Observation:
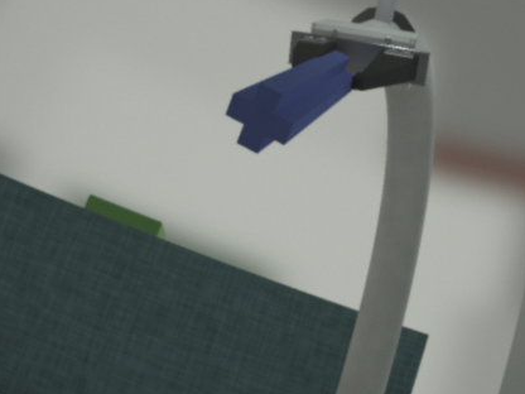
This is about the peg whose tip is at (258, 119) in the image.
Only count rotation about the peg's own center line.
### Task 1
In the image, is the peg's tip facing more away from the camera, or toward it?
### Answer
Toward
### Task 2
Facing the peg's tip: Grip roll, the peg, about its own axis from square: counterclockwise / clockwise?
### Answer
Clockwise
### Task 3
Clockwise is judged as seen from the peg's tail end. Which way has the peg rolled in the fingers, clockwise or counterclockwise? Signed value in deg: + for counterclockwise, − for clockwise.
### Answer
17.2
